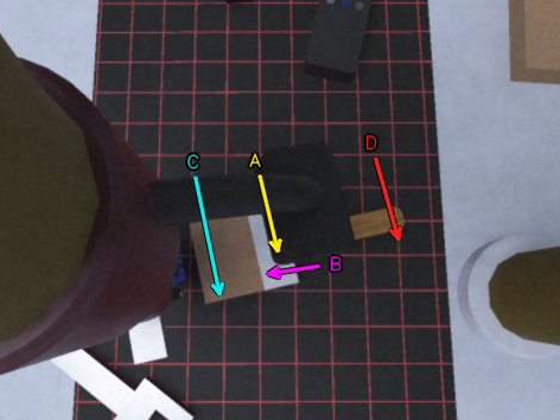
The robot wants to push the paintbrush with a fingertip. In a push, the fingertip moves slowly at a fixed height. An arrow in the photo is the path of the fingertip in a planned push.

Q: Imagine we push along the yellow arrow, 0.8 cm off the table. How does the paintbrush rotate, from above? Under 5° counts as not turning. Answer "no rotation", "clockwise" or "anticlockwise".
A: no rotation
